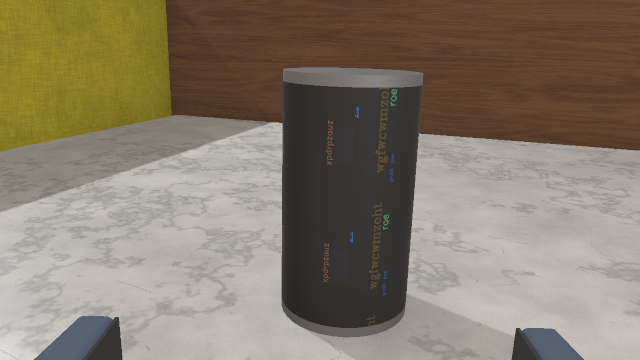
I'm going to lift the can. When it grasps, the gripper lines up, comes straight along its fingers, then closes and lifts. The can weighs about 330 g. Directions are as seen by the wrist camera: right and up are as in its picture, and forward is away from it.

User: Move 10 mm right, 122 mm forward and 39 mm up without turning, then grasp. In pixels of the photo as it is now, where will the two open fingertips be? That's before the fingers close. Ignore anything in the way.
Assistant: [241, 183] and [437, 188]

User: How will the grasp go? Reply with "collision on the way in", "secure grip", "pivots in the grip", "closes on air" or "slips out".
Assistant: secure grip
